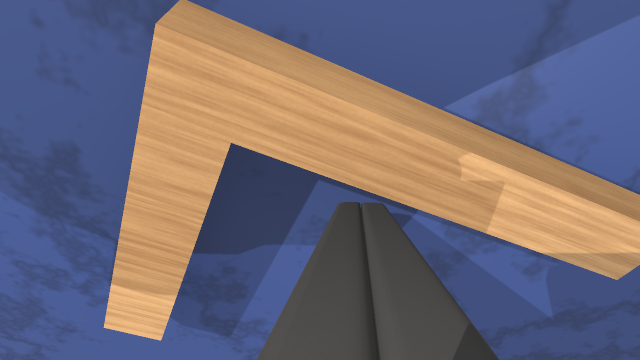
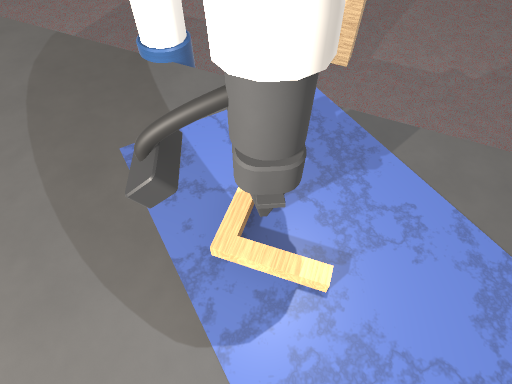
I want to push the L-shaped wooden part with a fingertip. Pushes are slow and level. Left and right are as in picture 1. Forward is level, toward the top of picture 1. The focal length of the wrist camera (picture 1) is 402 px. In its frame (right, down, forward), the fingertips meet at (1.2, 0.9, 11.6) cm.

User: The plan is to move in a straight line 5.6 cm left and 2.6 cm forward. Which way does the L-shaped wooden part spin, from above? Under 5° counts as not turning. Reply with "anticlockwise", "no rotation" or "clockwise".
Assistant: no rotation

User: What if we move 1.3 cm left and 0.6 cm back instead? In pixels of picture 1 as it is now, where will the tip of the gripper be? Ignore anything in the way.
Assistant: (315, 223)
